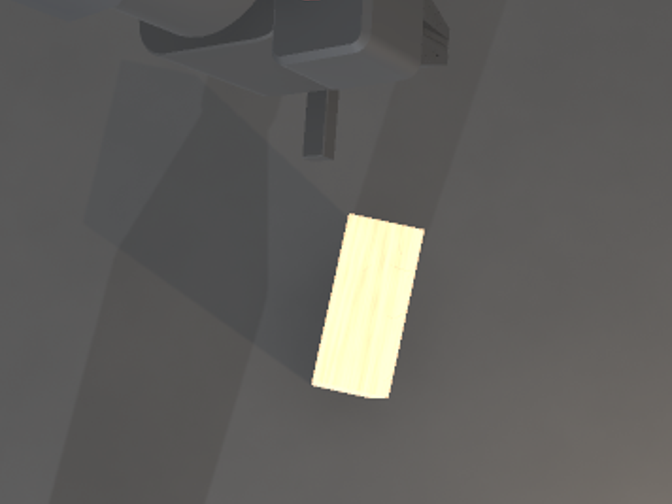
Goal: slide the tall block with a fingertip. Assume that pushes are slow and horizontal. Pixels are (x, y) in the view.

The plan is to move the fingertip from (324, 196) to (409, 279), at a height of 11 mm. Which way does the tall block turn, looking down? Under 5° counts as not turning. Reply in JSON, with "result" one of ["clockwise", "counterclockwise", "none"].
{"result": "clockwise"}
